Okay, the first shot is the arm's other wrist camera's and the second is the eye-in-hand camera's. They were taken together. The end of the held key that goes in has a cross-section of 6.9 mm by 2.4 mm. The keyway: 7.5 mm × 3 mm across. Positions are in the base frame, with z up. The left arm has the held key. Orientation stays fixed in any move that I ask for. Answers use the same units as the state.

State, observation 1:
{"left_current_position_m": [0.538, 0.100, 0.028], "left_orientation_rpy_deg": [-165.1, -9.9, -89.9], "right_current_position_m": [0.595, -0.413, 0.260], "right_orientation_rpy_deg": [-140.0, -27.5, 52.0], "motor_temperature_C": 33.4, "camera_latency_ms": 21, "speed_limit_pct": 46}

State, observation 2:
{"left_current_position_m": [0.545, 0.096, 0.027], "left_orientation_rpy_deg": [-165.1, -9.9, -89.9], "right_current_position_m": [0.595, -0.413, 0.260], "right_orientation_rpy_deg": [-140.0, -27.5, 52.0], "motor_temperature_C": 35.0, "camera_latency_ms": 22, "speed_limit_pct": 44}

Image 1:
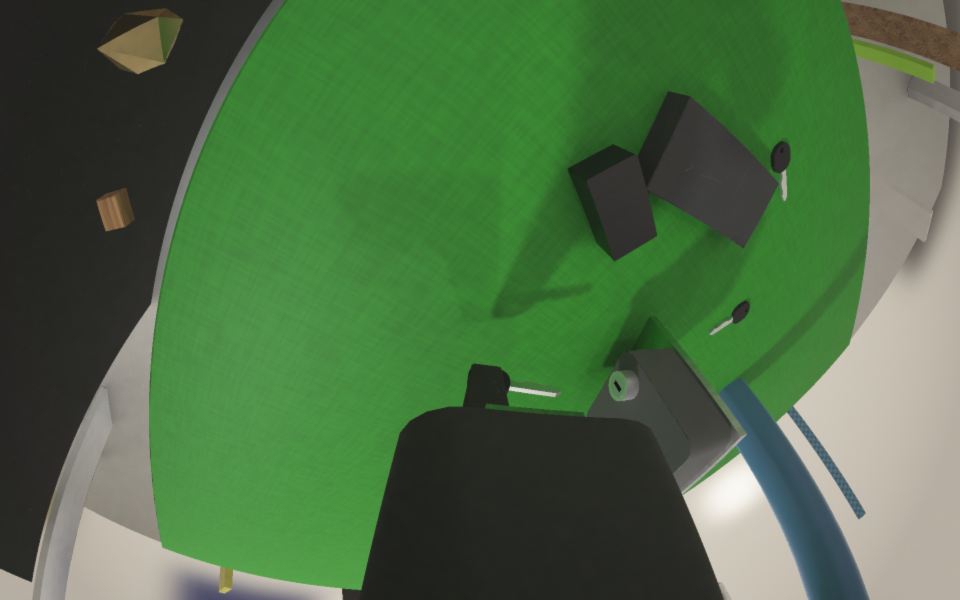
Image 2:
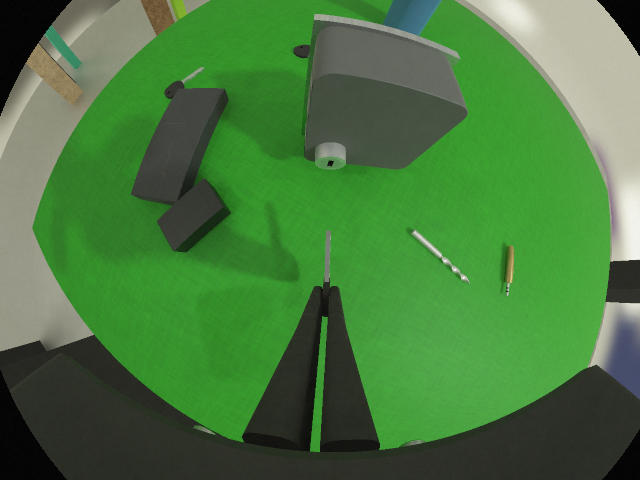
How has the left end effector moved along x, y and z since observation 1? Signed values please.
[0.007, -0.004, -0.001]

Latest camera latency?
22 ms

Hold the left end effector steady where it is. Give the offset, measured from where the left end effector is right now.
[0.000, 0.000, 0.000]
